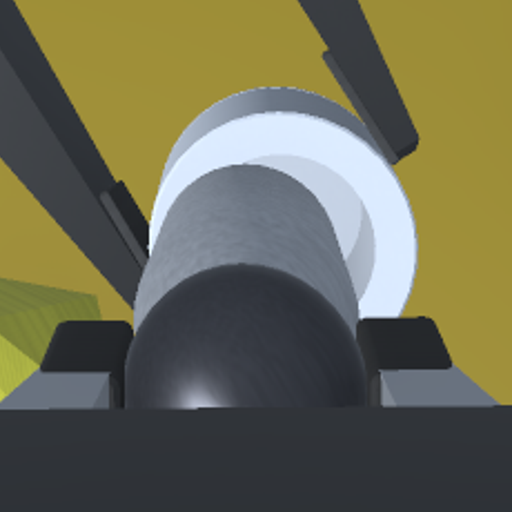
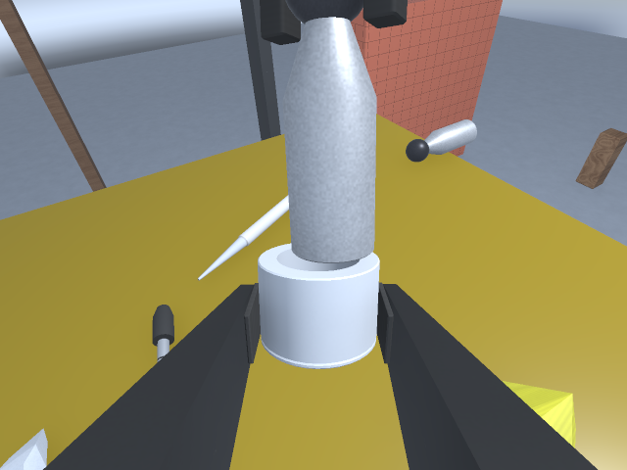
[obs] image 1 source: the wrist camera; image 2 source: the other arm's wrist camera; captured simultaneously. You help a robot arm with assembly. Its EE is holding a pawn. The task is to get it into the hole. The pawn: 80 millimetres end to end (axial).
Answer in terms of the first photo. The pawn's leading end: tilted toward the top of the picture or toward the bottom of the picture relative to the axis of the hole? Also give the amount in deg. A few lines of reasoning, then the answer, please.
Leading end at (247, 255)
50 mm back along its center line: (245, 341)
If it were straight, that would be at (249, 376)
The difference has a component of 34.9 px toward the top of the picture
At about 9.87 px/mm, that's 34.9 / 9.87 = 3.5 mm
Its tail end leans asin(3.5 / 50) = 4° that way, so its leading end points toward the bottom of the picture
Final answer: 4° down
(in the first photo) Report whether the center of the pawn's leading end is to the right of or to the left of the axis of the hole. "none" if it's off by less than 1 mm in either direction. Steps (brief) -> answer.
Leading end at (247, 255), hole at (282, 247)
Gap along the axis ≈ 3.5 mm
Pushed straight in, it lands at (247, 248)
Its miss has a component of 35.1 px left
Scale that way ≈ 7.3 px/mm
Offset = 35.1 / 7.3 = 4.8 mm
Final answer: Left
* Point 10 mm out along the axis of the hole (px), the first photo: (284, 265)
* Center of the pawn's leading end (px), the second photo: (332, 248)
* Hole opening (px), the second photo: (318, 257)
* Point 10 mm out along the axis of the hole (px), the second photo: (318, 225)
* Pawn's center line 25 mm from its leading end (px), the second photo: (330, 163)
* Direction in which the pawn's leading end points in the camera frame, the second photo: [0.04, 0.95, 0.31]
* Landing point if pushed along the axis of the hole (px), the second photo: (332, 259)
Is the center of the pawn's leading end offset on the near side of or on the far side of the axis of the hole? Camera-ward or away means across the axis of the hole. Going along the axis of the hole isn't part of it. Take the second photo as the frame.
Near side
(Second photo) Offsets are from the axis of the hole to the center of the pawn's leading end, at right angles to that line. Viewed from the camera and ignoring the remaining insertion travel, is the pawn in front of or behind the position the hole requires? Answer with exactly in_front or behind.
in_front
